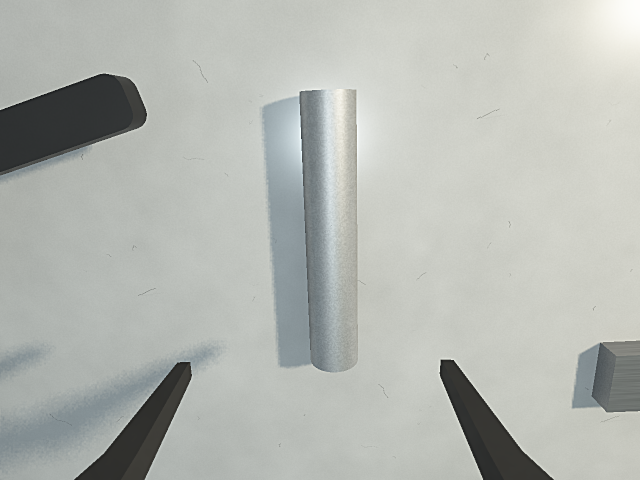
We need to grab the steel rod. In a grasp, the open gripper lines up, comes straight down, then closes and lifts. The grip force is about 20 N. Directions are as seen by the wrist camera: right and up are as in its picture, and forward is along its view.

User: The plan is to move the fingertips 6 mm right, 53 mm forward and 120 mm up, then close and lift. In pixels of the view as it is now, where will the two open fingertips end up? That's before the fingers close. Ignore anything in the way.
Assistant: [236, 86] and [421, 83]

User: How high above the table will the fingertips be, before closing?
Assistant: 15 mm

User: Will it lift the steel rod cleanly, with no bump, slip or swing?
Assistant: No

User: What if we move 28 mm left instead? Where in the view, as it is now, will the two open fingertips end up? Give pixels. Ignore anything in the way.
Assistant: [113, 368] and [361, 366]

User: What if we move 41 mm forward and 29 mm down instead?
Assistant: [218, 405] and [414, 403]

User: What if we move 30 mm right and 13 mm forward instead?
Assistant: [278, 358] and [507, 356]
